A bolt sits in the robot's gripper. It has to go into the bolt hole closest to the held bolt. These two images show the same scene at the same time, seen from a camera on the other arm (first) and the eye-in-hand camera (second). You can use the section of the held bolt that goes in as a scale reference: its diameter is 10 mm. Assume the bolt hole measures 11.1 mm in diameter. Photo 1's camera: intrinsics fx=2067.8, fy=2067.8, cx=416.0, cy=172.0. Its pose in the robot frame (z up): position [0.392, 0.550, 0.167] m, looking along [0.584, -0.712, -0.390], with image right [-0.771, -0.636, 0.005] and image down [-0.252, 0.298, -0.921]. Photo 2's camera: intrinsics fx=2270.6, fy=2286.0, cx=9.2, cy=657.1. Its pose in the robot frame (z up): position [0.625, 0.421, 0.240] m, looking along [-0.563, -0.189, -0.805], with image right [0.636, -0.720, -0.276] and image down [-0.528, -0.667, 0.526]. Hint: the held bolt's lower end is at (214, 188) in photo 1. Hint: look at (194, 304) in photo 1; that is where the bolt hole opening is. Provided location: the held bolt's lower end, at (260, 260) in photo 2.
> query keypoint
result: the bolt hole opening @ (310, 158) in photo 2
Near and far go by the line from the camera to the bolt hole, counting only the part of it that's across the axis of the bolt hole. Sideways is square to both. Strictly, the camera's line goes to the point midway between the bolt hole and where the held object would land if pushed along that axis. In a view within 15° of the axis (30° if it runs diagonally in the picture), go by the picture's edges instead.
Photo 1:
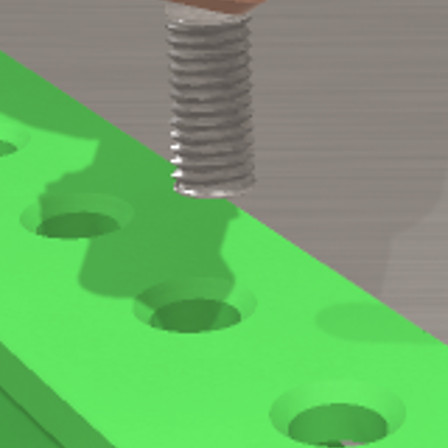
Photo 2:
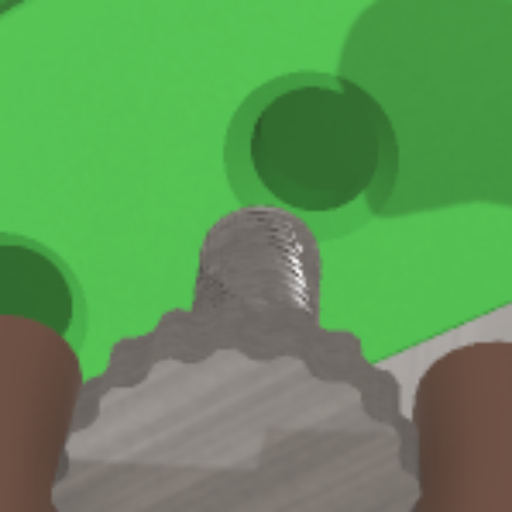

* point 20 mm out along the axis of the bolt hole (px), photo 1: (188, 151)
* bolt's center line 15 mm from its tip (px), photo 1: (210, 63)
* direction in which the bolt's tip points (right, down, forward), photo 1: [0.01, 0.97, 0.25]
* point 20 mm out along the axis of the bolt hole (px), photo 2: (267, 248)
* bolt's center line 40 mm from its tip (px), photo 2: (236, 497)
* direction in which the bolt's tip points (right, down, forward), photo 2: [0.13, -0.53, 0.84]
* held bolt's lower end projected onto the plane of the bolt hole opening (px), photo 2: (294, 189)
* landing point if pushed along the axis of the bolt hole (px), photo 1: (218, 308)
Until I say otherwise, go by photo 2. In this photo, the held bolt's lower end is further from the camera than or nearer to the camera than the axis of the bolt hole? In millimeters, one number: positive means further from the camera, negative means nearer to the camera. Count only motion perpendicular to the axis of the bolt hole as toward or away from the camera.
3
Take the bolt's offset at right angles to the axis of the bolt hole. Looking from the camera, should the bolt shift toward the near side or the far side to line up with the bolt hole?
Near side
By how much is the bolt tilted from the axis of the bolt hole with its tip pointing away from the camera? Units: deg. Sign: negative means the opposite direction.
4
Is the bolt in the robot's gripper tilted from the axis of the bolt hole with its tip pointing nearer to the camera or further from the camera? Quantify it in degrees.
further, 4°
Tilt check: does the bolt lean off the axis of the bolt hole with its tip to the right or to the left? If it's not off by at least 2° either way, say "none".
left
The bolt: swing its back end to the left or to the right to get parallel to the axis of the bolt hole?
left
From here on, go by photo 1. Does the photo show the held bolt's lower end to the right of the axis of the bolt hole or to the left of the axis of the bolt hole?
right
